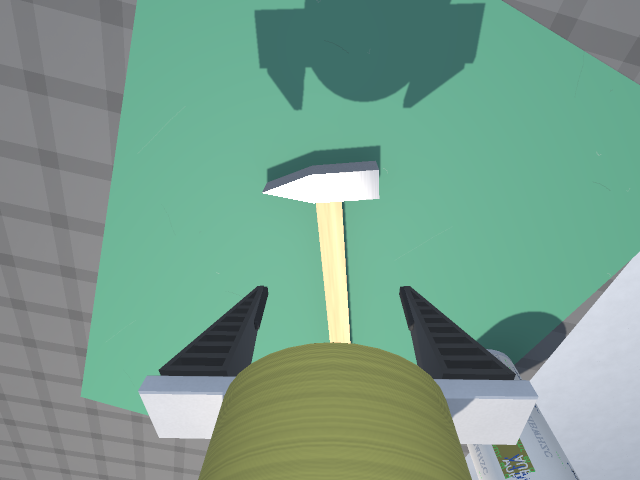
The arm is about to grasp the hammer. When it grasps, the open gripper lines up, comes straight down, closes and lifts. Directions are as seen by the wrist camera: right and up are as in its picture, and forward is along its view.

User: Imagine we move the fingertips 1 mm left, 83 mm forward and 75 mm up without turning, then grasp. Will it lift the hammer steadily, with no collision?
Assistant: No

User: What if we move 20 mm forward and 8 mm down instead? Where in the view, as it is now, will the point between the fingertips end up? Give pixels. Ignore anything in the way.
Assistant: [331, 299]

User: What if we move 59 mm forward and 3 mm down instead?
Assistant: [329, 279]

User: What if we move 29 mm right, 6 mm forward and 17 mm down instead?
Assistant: [395, 323]

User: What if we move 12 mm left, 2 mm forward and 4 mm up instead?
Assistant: [306, 281]

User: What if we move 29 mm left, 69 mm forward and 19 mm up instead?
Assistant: [284, 244]

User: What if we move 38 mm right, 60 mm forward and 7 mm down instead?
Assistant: [391, 286]

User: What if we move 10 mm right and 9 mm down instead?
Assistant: [356, 310]

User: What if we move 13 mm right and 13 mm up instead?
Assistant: [363, 259]
